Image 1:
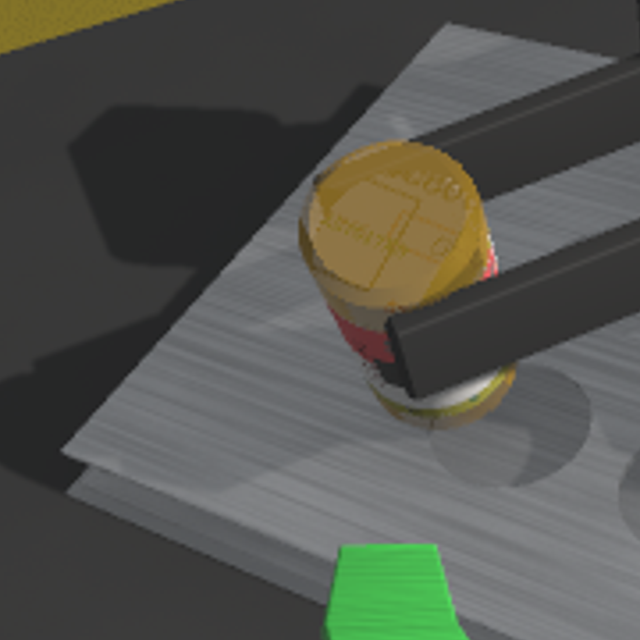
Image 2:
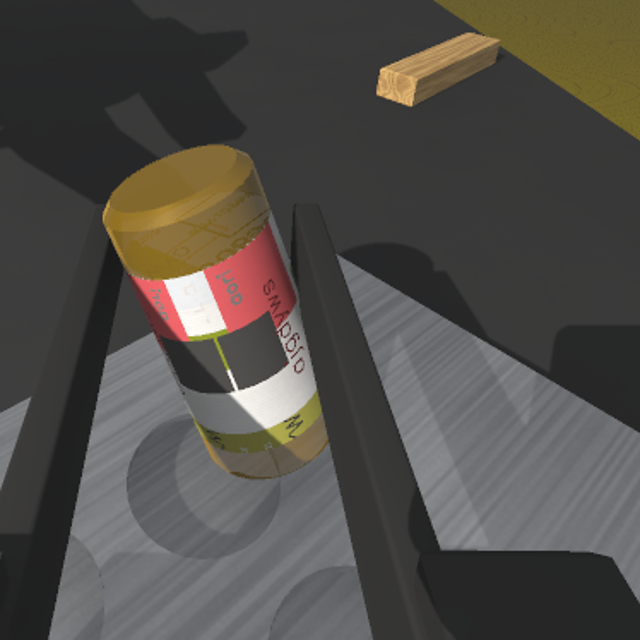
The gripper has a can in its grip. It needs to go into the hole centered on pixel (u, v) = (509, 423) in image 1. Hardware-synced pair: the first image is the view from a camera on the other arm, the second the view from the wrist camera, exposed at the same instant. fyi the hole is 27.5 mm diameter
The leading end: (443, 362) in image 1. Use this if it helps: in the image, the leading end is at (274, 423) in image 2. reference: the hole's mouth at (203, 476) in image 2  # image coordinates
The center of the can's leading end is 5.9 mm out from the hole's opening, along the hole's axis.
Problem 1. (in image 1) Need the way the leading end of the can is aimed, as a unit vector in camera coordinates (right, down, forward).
[0.11, 0.32, 0.94]
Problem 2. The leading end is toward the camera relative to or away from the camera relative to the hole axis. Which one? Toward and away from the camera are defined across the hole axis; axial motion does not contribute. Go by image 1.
Away
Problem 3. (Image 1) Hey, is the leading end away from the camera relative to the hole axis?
Yes
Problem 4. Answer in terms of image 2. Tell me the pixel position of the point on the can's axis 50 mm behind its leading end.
(176, 186)
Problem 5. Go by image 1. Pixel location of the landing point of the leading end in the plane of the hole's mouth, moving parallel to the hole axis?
(449, 385)
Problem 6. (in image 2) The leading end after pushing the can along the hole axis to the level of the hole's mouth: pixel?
(272, 446)
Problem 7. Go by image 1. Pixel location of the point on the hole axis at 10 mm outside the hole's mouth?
(500, 383)
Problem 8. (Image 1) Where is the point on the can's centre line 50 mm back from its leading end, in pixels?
(389, 222)
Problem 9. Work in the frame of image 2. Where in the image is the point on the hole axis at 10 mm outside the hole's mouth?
(203, 436)
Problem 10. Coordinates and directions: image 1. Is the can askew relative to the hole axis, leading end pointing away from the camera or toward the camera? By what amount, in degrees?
Away, 20.4 deg
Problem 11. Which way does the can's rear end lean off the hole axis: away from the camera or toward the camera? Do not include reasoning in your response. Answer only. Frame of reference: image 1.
Toward
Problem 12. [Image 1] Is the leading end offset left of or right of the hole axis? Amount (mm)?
Left, 8.3 mm
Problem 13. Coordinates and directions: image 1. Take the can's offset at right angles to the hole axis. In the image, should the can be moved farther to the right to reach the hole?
Yes
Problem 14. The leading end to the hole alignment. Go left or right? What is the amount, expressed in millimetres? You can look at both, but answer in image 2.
Left, 12.5 mm
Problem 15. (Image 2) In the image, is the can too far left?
No
